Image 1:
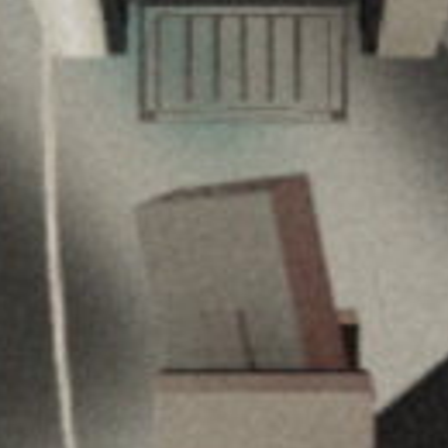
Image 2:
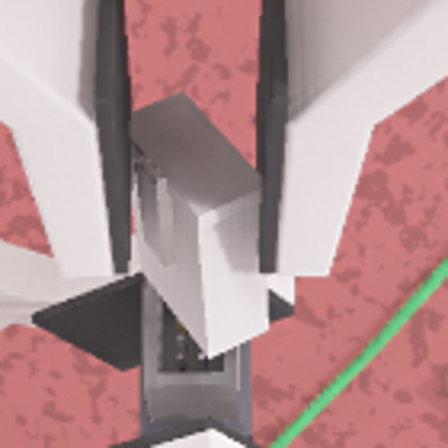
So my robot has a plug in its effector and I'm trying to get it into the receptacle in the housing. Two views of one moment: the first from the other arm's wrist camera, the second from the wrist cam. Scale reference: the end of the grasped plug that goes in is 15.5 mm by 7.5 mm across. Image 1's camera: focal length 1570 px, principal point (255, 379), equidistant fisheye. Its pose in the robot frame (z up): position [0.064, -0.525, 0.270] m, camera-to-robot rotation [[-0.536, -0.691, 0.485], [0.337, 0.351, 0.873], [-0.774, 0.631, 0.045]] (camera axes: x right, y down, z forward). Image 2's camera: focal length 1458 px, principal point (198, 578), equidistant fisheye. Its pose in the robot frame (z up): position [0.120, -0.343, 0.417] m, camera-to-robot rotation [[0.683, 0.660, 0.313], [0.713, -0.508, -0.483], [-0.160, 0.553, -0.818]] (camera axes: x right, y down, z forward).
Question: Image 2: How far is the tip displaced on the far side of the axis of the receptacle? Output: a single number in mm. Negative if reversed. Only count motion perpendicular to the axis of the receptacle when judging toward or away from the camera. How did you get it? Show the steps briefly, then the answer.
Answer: Image 2: tip at (203, 300), receptacle at (190, 312)
Image 1: tip at (218, 189), receptacle at (243, 115)
Let g be the gap along the axis, d the offset away from image 2's camera, and s the offset to the right in image 2
s ≈ 1.7 mm
In image 2 it looks 1.2 mm out along the axis: 0.47 g + 0.88 d - 0.01 s = 1.2
In image 1 it looks 7.0 mm out along the axis: 0.99 g + 0.01 d - 0.11 s = 7.0
Solving: g = 7.3 mm, d = -2.5 mm
Answer: -2.5

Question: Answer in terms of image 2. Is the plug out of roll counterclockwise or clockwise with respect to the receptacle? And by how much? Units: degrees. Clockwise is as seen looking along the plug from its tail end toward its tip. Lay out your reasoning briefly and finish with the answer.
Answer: Across its tip, its midline runs from (174, 314) to (232, 287)
Matched to the receptacle, that would run from (170, 302) to (237, 299)
So it's rolled about 30° counterclockwise
Answer: 30 degrees counterclockwise

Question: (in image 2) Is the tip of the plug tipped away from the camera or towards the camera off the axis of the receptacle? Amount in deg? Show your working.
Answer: Tip at (203, 300)
20 mm back along its center line: (192, 174)
If it were straight, that would be at (194, 206)
The difference has a component of 34.3 px away from the camera
At about 8.21 px/mm, that's 34.3 / 8.21 = 4.2 mm
Its tail end leans asin(4.2 / 20) = 12° that way, so its tip points towards the camera
Answer: 12 degrees towards

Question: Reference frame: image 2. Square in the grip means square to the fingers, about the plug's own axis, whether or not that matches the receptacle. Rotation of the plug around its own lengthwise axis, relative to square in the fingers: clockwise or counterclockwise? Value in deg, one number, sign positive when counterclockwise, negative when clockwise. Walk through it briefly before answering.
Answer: Across its tip, its midline runs from (174, 314) to (232, 287)
Square in the fingers, that would run from (170, 302) to (237, 299)
So it's rolled about 30° counterclockwise
Answer: 30
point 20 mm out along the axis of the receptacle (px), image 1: (243, 324)
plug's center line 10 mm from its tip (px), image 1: (240, 290)
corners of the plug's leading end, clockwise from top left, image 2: (141, 271), (198, 245), (268, 331), (209, 360)
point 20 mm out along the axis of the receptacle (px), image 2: (180, 224)
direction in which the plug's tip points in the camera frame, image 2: [0.06, 0.49, 0.87]
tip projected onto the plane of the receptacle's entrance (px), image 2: (206, 330)
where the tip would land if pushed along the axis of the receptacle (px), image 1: (218, 113)
